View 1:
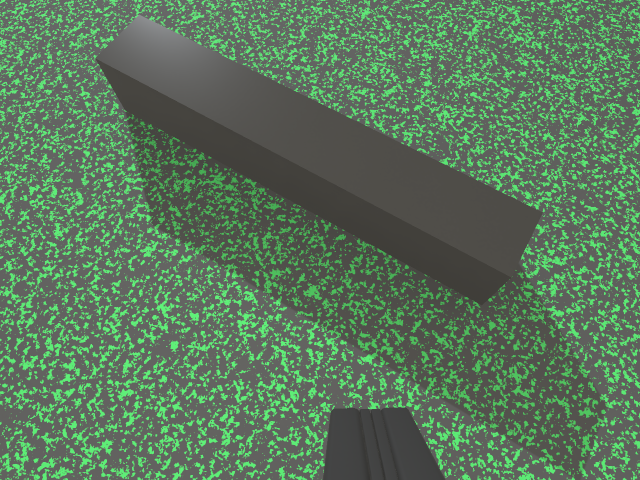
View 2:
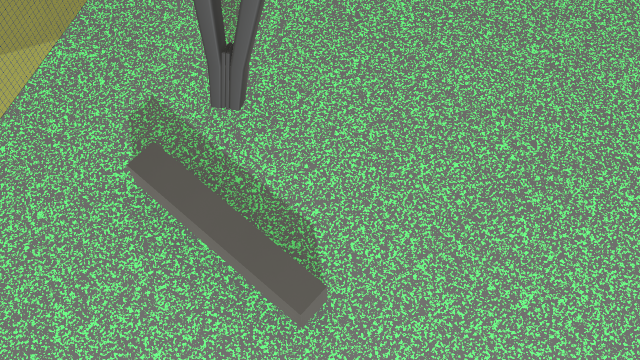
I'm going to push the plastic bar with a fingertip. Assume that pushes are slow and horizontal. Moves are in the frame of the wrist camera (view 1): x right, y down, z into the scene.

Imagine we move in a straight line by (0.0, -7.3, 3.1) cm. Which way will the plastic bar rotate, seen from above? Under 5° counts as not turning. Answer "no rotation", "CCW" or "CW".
CCW
